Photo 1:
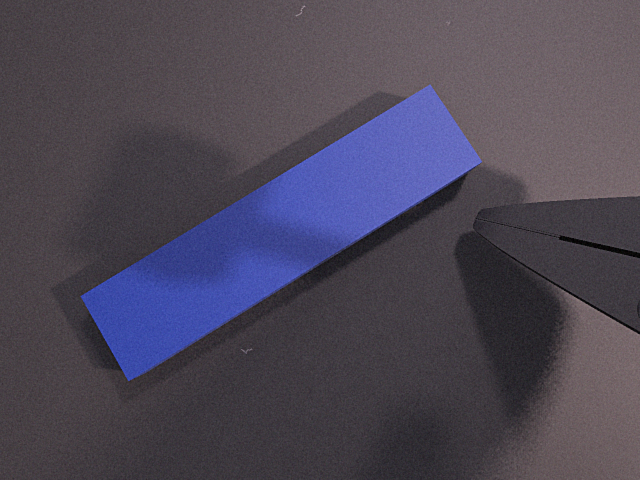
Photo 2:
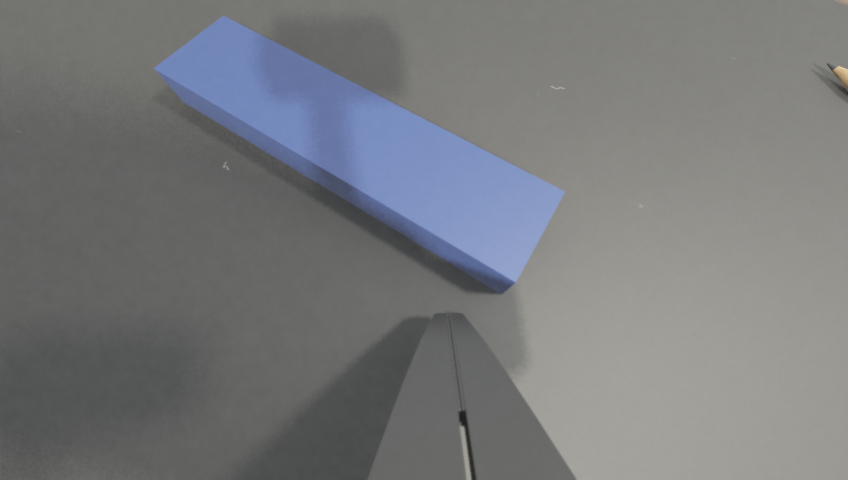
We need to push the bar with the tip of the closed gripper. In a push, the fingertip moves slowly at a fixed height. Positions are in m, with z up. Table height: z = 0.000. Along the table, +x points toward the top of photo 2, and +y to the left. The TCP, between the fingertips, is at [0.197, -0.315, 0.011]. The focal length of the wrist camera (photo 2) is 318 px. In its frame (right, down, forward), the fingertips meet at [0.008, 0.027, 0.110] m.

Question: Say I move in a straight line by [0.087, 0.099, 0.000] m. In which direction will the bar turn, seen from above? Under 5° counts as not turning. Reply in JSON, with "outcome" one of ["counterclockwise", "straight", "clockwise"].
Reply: {"outcome": "straight"}

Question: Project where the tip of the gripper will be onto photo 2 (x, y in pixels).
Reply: [218, 117]

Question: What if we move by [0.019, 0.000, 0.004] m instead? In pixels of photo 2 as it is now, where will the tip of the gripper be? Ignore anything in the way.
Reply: [447, 262]

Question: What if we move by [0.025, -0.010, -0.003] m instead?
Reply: [472, 252]

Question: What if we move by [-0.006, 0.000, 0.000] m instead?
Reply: [448, 337]

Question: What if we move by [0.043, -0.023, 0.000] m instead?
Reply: [503, 209]
